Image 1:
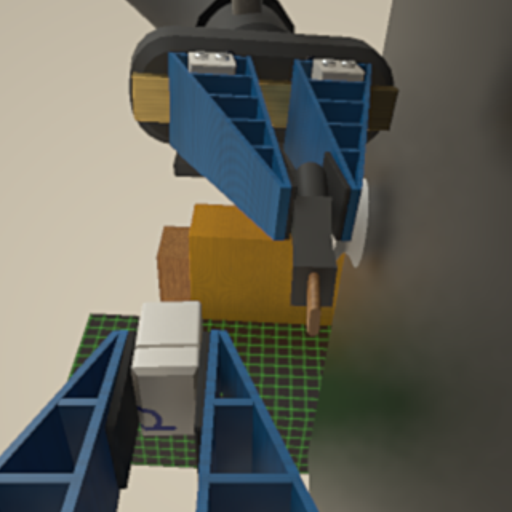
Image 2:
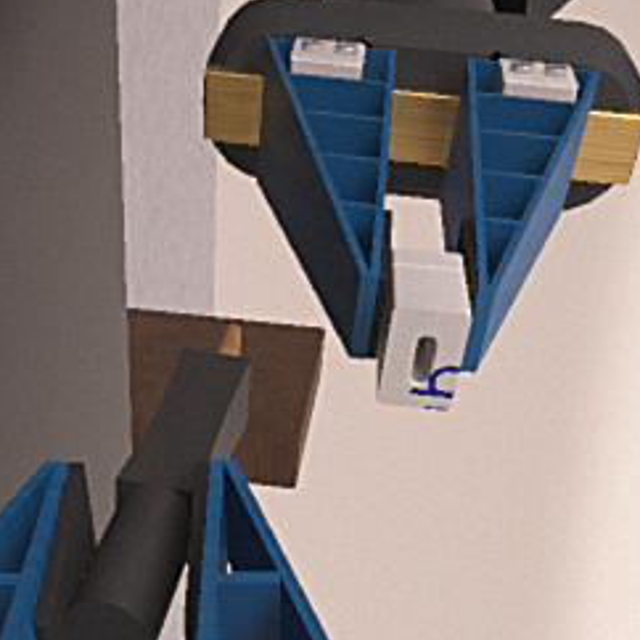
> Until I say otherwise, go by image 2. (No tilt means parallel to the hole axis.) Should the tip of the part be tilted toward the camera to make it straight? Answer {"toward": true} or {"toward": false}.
{"toward": true}
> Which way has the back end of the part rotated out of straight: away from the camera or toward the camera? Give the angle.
Toward the camera, 4°
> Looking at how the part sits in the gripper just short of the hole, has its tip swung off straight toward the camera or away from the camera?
Its tip has swung 4° away from the camera.
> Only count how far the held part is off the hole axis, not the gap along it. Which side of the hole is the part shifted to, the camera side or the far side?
The camera side, 3 mm.
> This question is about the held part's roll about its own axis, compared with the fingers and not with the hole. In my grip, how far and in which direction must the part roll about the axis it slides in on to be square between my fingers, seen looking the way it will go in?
5° counterclockwise
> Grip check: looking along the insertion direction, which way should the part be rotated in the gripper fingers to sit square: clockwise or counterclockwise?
Counterclockwise
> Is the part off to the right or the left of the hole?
It's off to the left.
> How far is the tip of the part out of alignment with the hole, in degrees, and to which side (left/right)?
6 degrees, right
